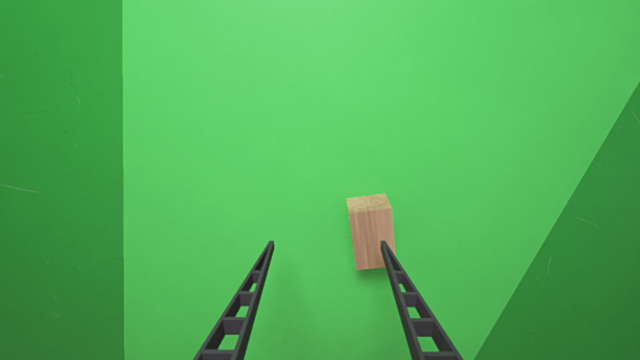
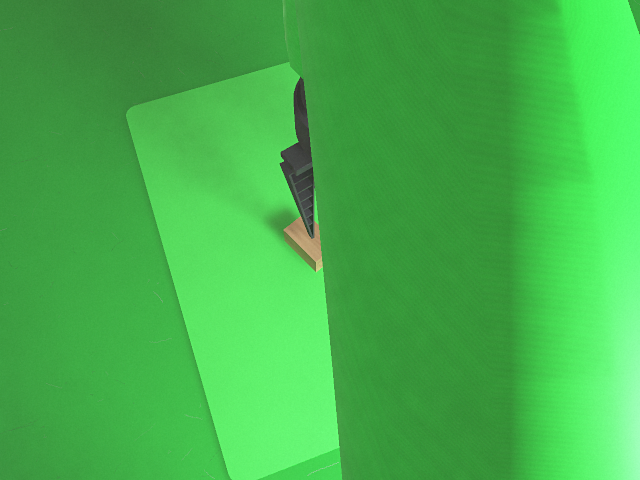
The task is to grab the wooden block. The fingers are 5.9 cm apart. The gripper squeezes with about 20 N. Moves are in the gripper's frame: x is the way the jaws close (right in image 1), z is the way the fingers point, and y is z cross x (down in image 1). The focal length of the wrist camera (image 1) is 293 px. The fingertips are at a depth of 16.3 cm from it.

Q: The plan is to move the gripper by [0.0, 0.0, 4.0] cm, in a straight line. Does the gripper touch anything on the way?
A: Yes.

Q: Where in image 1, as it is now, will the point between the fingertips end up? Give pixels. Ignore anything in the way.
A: [327, 211]

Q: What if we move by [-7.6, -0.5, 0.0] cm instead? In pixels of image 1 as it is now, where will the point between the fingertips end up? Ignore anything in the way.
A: [191, 236]

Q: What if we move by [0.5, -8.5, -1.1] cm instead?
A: [337, 85]

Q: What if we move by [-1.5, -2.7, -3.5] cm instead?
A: [291, 235]

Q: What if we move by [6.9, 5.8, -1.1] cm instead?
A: [444, 339]

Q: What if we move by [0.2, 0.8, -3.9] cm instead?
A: [332, 309]
